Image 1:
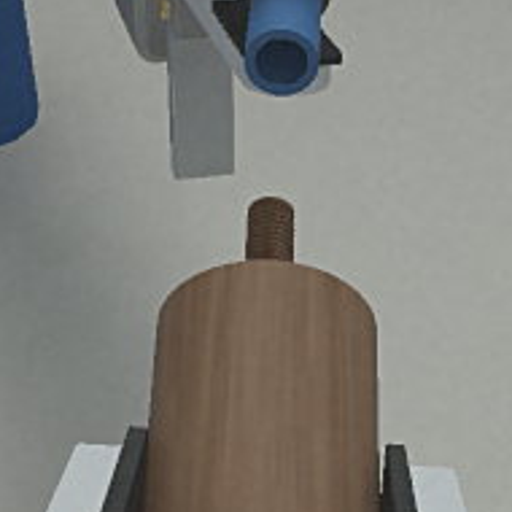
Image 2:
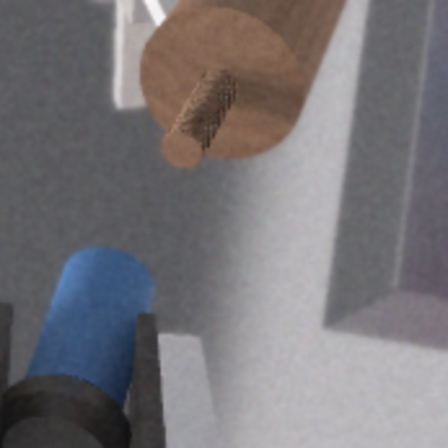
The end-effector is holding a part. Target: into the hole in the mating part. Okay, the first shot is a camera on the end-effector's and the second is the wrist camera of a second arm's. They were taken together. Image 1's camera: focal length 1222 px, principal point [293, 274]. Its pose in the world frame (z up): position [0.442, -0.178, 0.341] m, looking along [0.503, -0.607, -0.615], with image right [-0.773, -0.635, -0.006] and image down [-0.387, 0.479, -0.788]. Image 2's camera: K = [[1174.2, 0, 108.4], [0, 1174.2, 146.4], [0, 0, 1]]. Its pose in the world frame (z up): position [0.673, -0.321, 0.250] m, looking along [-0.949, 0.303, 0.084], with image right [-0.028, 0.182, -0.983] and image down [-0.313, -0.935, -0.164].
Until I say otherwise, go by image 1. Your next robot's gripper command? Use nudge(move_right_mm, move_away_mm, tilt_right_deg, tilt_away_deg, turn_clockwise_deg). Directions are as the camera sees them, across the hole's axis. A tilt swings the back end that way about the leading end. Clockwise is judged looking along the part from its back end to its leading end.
nudge(-0.3, -4.2, -2, -9, 0)
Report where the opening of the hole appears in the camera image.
[281, 63]
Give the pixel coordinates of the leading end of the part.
[270, 211]
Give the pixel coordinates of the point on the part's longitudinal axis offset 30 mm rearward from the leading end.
[264, 411]
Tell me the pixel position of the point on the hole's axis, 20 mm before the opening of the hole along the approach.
[274, 143]
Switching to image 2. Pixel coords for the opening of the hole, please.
[108, 283]
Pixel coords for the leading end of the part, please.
[181, 150]
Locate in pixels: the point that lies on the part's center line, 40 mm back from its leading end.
[254, 27]
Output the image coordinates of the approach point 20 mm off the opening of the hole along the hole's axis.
[139, 183]
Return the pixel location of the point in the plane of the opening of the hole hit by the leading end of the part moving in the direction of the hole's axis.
[143, 290]
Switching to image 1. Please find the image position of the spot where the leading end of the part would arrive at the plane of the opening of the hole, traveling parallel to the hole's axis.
[281, 88]
